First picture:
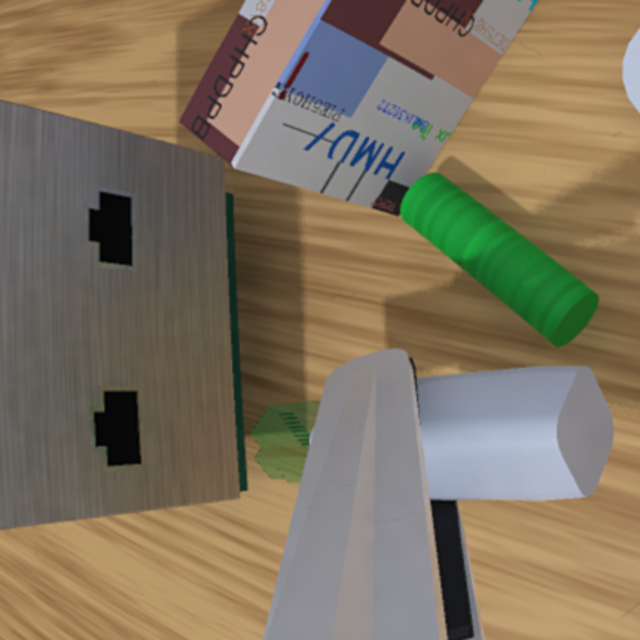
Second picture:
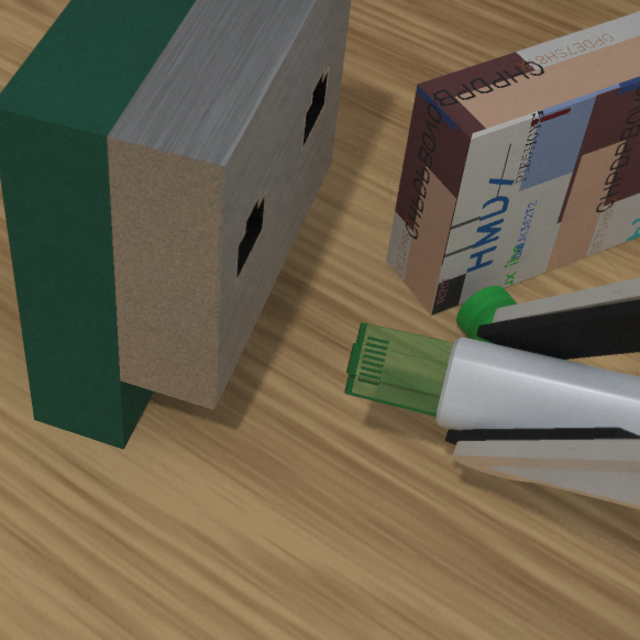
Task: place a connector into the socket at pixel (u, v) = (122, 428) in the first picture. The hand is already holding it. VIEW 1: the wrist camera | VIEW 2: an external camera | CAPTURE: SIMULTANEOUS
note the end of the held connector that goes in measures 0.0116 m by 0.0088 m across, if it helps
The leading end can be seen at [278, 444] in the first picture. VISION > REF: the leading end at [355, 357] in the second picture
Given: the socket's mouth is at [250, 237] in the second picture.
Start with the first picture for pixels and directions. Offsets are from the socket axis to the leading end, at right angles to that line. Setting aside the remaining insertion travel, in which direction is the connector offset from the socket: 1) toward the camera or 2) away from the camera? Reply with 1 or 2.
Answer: 2

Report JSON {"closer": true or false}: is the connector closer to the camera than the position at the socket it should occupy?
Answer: {"closer": false}

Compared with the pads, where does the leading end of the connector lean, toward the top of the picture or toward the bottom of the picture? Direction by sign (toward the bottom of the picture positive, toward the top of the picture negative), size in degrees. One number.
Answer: 1.5

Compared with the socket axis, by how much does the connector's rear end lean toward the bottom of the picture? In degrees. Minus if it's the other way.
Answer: 0.6

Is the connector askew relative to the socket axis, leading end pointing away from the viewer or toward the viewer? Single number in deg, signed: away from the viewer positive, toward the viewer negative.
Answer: 5.2

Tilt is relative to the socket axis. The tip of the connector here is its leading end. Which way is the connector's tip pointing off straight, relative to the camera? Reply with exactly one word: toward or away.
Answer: away

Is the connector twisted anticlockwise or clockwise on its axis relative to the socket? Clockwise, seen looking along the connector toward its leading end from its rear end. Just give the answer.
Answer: Anticlockwise
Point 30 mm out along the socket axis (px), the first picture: [254, 416]
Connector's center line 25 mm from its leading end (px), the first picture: [398, 439]
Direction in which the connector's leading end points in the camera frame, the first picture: [-0.78, 0.04, 0.63]
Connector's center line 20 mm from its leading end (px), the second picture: [481, 387]
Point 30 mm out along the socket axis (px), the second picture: [439, 288]
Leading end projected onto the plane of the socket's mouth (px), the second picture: [237, 323]
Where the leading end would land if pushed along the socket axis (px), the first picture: [194, 448]
